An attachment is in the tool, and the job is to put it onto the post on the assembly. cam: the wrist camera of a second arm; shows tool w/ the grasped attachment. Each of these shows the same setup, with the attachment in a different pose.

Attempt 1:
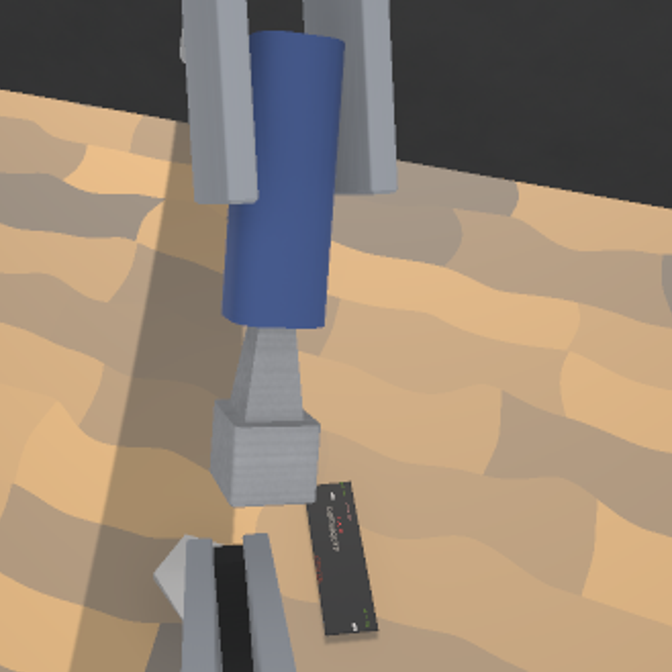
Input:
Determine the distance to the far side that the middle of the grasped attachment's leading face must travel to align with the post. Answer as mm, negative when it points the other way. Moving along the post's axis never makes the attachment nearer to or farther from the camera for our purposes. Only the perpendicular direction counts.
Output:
+2.8
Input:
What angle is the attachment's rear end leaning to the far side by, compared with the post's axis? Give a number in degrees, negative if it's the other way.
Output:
+2.3
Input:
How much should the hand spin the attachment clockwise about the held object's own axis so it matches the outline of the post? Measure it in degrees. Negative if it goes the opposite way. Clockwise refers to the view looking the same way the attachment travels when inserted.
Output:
+12.8
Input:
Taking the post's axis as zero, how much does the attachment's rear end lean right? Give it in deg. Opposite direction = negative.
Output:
+8.4
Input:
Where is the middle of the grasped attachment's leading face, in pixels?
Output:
(260, 486)

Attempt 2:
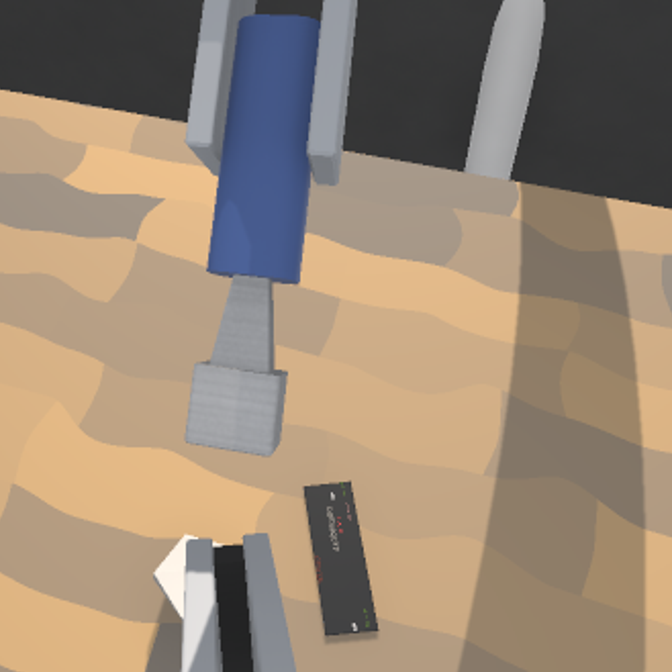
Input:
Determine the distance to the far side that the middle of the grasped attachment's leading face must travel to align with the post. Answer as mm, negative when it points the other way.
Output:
+0.7
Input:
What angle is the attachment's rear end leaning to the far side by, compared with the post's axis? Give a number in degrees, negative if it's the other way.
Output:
+12.1
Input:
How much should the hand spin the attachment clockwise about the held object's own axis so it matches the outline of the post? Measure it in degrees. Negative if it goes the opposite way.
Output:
-13.2
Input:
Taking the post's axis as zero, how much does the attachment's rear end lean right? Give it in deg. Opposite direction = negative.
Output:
+11.8
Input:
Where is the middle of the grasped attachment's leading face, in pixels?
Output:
(234, 443)

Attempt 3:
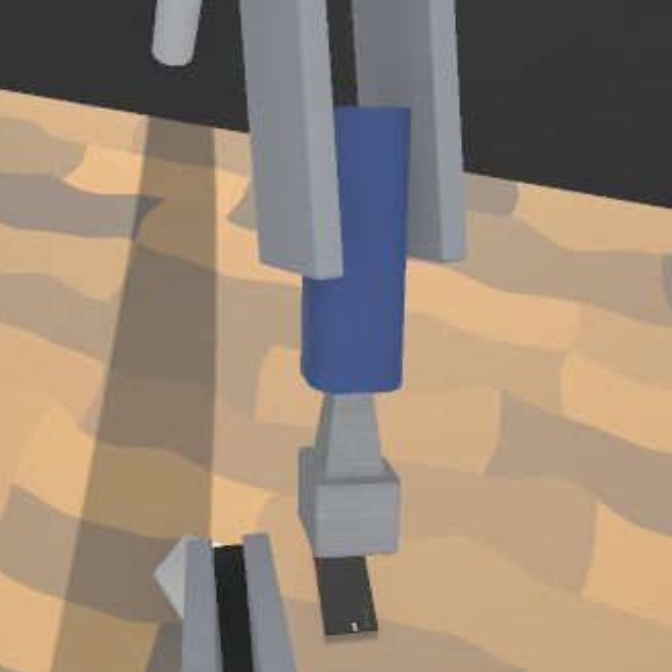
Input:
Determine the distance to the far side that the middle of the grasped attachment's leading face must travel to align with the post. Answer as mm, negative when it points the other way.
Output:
-3.5
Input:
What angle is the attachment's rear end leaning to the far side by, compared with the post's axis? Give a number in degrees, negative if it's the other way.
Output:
-2.1
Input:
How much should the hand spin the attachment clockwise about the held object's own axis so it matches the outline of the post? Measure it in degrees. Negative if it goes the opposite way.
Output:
+3.6
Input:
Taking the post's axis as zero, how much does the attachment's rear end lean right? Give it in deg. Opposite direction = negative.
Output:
+4.8
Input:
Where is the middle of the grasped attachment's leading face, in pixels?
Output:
(345, 532)

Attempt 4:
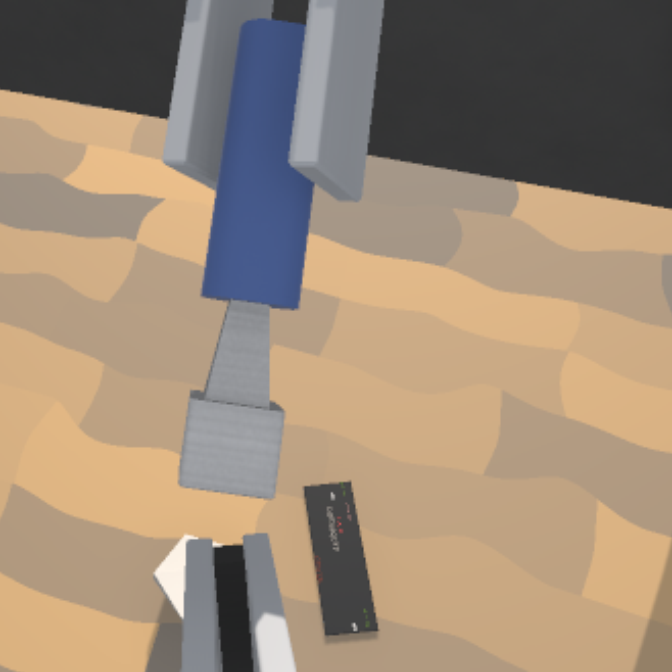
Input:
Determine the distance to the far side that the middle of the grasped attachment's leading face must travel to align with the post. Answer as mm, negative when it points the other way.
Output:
+9.7
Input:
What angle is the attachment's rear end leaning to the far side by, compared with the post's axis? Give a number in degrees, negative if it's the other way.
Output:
+12.9
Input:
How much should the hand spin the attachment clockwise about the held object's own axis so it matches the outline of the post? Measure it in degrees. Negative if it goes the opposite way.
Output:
+0.3
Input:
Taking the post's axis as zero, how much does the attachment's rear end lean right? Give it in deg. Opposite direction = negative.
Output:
+13.0
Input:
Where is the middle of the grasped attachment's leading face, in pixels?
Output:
(224, 482)

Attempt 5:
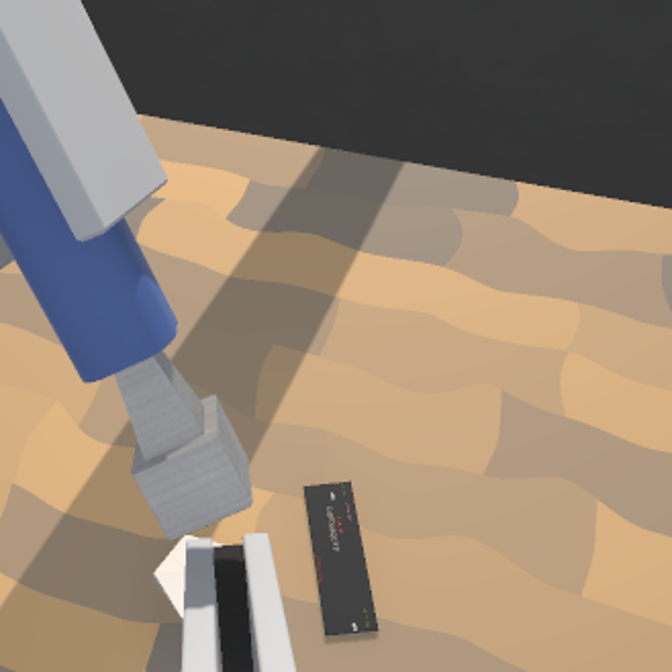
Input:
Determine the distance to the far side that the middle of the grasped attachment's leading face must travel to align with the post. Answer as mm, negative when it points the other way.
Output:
+6.7
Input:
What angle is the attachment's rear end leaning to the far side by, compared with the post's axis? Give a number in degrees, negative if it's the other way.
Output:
-6.9
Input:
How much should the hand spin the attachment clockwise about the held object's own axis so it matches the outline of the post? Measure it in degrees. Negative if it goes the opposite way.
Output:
-2.4
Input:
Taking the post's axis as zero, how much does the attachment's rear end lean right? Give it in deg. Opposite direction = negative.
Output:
-21.1
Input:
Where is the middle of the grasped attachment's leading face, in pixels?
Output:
(210, 496)

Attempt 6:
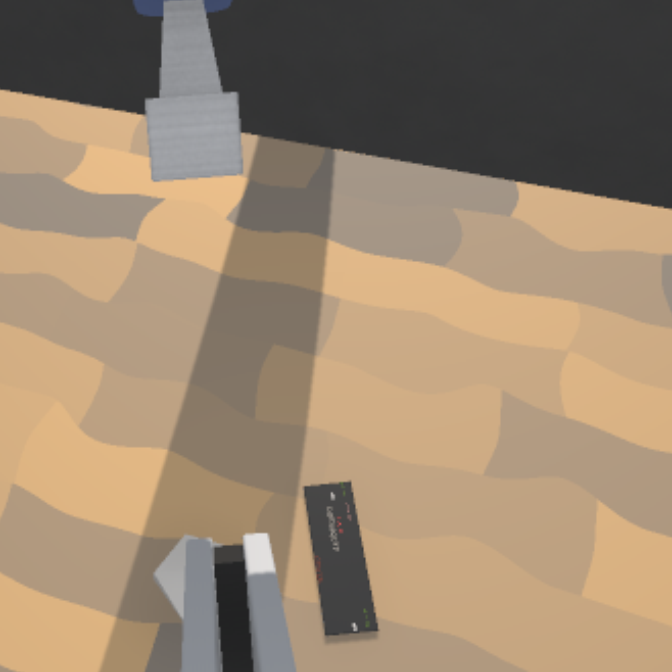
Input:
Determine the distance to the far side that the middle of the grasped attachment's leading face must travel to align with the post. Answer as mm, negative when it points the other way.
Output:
0.0
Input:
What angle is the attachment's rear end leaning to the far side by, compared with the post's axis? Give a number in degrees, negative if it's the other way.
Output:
0.0
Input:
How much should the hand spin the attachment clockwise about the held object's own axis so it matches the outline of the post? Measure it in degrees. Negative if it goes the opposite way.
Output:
0.0
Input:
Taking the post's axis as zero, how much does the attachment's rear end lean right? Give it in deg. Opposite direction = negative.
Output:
0.0
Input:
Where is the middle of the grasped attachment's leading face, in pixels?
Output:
(197, 178)
